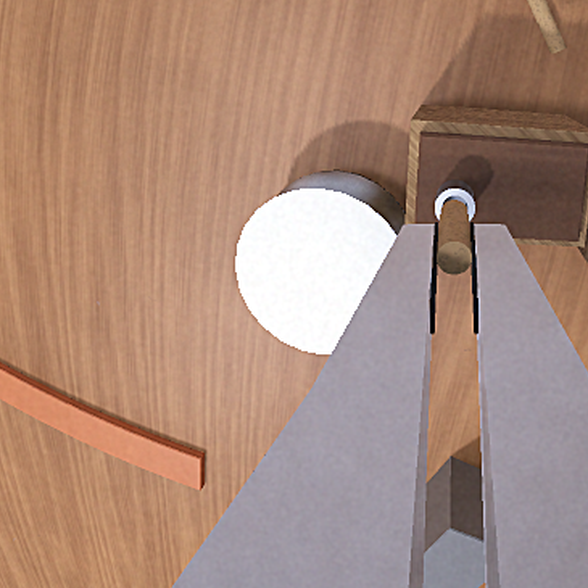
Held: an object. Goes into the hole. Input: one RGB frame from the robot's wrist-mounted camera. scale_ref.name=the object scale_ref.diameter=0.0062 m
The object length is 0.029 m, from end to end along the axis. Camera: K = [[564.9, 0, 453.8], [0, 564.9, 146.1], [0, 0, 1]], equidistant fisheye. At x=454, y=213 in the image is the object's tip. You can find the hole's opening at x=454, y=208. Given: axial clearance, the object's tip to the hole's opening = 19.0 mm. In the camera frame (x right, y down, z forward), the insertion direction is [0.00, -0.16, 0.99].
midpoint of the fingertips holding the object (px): x=454, y=232
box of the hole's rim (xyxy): [442, 195, 467, 220]
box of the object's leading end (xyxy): [440, 199, 468, 226]
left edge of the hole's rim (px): x=442, y=208
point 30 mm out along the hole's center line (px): x=455, y=246
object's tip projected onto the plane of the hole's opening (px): x=454, y=192
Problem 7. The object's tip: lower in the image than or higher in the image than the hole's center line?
higher
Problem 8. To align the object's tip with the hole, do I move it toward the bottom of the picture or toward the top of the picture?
down
